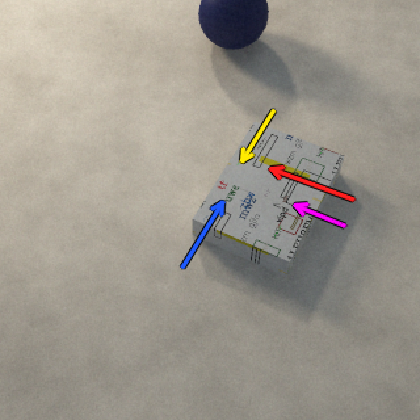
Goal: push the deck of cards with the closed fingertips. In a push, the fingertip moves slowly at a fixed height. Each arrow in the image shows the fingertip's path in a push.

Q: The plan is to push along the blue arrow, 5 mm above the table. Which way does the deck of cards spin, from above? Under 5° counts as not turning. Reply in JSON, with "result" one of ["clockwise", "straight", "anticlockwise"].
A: {"result": "clockwise"}
